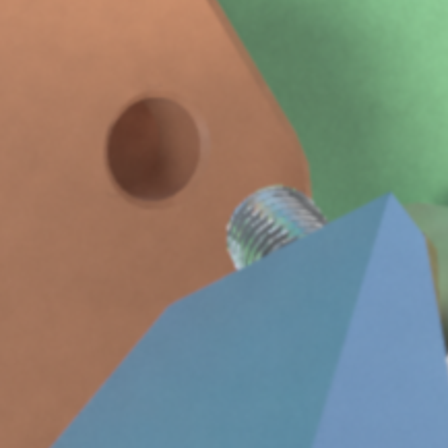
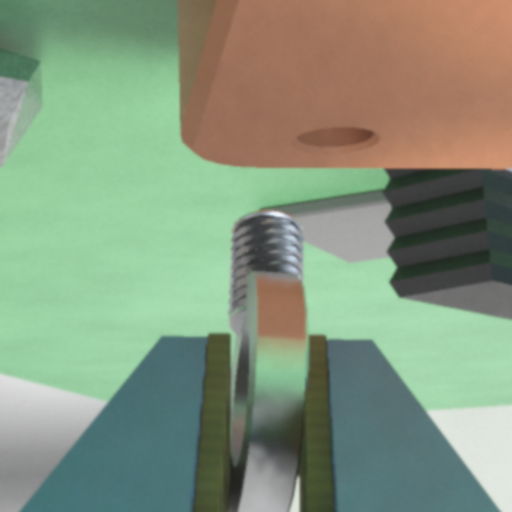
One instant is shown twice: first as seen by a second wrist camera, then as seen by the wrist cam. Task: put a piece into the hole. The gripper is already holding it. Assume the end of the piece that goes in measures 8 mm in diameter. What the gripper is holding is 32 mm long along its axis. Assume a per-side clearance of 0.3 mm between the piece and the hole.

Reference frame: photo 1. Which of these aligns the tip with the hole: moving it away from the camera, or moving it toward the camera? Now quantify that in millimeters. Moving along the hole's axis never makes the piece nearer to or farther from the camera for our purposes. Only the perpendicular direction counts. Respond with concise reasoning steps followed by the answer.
Photo 1: tip at (271, 229), hole at (158, 149)
Photo 2: tip at (267, 228), hole at (335, 141)
Let g be the gap along the axis, d the offset away from photo 1's camera, and s the offset downward in photo 1
s ≈ 4.7 mm
In photo 1 it looks 10.0 mm out along the axis: 0.45 g + 0.89 d - 0.03 s = 10.0
In photo 2 it looks 9.1 mm out along the axis: 0.96 g + 0.15 d - 0.25 s = 9.1
Solving: g = 9.7 mm, d = 6.5 mm
Answer: 6.5 mm toward
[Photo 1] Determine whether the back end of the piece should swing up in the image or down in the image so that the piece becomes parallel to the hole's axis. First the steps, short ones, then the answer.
Tip at (271, 229)
10 mm back along its center line: (308, 282)
If it were straight, that would be at (338, 243)
The difference has a component of 42.8 px down in the image
At about 13.52 px/mm, that's 42.8 / 13.52 = 3.2 mm
Its back end leans asin(3.2 / 10) = 19° that way, so its tip points up in the image
Answer: up
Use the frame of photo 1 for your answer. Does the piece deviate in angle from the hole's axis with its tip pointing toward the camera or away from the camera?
away
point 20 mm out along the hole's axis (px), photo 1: (279, 168)
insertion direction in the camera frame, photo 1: [-0.55, 0.03, 0.84]
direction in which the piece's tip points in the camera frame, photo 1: [-0.33, -0.24, 0.91]
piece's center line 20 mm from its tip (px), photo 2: (264, 397)
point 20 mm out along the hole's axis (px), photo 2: (346, 320)
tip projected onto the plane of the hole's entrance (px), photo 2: (264, 143)
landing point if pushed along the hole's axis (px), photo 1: (214, 217)
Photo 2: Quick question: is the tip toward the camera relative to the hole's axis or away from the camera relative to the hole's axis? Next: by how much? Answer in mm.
0.5 mm toward
